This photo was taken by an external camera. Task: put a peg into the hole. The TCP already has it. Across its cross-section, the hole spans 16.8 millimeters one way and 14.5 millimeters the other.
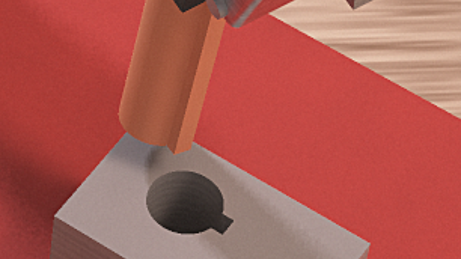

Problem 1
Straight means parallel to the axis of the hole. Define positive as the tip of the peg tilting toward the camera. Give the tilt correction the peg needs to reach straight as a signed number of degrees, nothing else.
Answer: -8
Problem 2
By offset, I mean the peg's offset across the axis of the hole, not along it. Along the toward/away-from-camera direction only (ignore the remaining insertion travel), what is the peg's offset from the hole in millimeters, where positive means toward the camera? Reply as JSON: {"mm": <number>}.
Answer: {"mm": -12.8}
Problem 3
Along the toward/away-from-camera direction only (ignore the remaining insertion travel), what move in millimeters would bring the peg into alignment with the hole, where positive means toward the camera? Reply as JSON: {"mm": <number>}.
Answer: {"mm": 12.8}
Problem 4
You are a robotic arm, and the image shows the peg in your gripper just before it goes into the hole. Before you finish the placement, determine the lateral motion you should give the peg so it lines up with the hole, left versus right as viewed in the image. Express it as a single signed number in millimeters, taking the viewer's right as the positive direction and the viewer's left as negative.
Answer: +7.9 mm
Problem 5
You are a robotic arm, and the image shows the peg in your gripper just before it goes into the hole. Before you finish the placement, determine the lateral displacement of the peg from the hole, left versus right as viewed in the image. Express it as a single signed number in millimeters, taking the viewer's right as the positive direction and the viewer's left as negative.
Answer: -7.9 mm
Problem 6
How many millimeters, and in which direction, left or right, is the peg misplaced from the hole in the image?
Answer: 7.9 mm, left
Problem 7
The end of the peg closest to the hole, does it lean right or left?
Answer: It leans left.
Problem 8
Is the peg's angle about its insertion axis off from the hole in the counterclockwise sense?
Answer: No.
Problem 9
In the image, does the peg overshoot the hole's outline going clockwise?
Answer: Yes.
